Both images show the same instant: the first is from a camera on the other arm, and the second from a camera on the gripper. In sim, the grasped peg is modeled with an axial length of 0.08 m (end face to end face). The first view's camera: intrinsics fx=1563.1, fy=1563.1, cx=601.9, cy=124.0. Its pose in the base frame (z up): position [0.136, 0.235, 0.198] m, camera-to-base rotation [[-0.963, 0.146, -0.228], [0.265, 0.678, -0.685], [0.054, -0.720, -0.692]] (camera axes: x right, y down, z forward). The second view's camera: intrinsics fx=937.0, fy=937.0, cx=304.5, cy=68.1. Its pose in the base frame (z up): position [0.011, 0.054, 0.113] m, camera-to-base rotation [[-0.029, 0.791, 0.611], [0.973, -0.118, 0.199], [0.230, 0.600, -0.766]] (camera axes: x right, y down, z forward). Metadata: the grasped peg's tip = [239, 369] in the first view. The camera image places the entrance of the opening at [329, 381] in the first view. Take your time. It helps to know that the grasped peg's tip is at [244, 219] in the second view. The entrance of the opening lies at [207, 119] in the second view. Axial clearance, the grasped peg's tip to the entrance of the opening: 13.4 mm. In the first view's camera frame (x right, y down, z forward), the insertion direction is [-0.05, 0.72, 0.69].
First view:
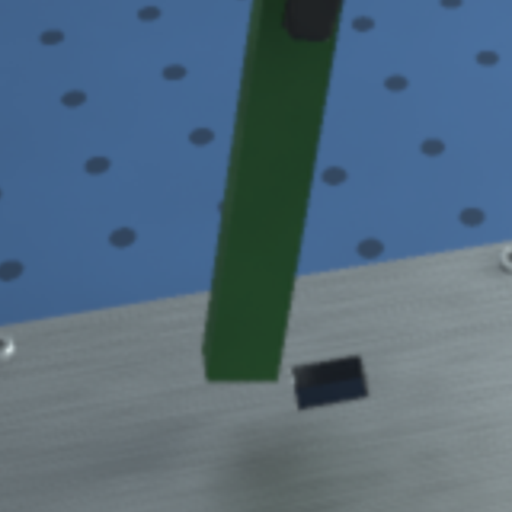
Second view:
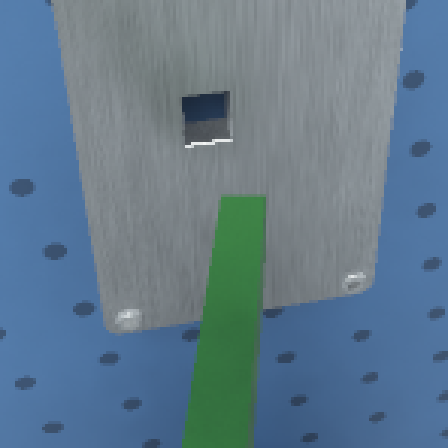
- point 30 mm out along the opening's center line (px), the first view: [316, 265]
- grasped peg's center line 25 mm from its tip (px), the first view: [259, 238]
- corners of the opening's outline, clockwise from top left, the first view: [290, 366], [360, 354], [368, 396], [297, 409]
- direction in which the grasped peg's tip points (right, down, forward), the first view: [-0.23, 0.87, 0.44]
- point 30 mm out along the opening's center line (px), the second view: [234, 237]
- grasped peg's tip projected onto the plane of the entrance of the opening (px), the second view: [232, 170]
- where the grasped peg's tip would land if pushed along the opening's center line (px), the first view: [247, 418]
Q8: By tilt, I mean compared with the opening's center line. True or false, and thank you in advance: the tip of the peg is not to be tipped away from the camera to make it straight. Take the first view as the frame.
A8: False
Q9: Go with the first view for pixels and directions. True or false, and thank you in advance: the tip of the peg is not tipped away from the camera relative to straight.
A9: True
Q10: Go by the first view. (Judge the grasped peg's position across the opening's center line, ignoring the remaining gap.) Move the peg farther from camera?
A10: Yes
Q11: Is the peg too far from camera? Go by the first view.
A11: No
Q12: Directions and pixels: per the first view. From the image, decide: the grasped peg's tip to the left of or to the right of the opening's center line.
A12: left
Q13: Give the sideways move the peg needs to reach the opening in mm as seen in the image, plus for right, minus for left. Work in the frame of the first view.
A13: +14.1 mm
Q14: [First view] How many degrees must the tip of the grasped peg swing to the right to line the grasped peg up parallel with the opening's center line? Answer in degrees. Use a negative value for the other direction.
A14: 14
